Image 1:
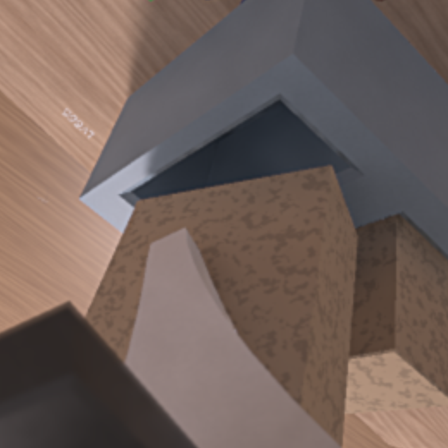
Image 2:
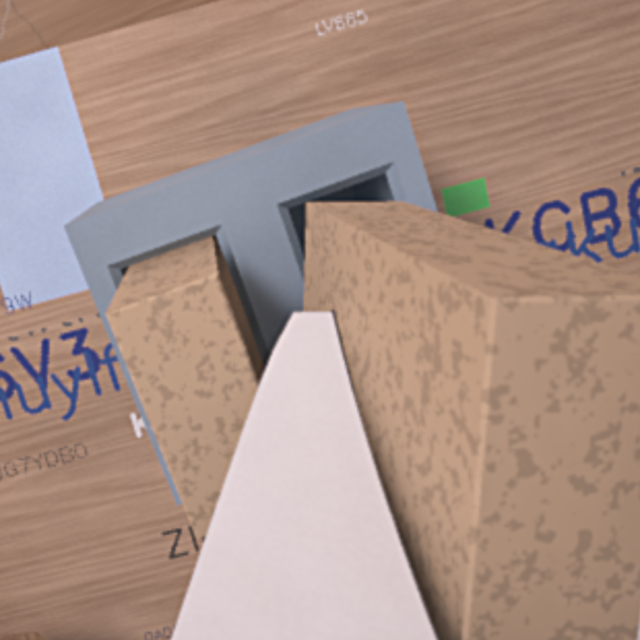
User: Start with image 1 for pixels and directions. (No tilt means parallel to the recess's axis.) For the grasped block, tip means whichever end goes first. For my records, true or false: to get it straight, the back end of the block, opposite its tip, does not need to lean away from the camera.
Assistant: False
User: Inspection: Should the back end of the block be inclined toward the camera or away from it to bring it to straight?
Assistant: The back end should be inclined 4° away from the camera.
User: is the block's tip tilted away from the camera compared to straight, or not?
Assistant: yes
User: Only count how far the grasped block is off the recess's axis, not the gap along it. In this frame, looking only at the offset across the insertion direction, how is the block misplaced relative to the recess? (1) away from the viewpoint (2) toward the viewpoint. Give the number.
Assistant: 1
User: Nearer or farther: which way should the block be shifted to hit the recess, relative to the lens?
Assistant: Nearer
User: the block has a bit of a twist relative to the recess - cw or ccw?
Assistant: cw
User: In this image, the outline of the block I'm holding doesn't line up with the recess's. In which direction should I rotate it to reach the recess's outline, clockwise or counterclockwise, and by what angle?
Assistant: Counterclockwise, 20°.
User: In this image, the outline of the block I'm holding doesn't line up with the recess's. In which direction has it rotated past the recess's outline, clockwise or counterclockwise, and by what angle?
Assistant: Clockwise, 20°.
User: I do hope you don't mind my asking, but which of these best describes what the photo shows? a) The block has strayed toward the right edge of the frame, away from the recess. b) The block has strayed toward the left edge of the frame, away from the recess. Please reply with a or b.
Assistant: a
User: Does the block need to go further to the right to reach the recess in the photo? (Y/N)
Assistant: N
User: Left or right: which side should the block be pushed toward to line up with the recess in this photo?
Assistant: left
